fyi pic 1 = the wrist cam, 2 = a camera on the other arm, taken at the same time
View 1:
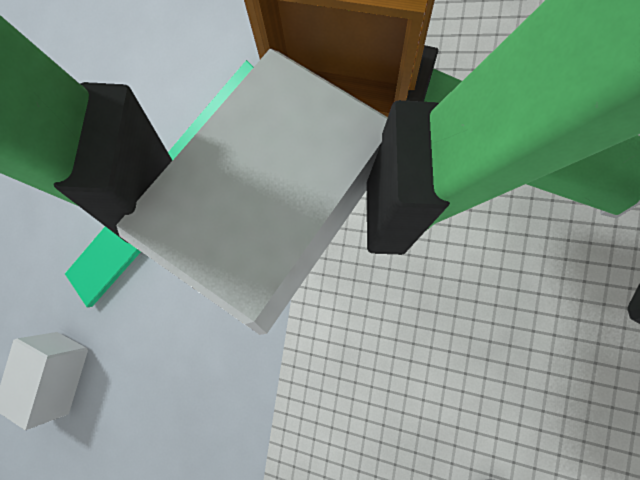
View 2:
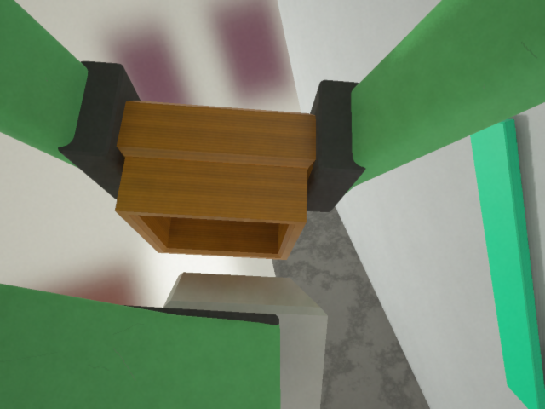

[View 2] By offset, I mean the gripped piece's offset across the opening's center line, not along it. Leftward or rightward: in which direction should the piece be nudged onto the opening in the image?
Leftward

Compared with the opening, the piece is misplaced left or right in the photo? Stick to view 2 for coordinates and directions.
Right

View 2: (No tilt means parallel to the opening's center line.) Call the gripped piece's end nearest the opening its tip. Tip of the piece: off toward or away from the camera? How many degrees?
Toward, 20°

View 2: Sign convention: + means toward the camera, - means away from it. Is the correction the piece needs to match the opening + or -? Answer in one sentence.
The correction is -.

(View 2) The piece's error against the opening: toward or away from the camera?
Toward
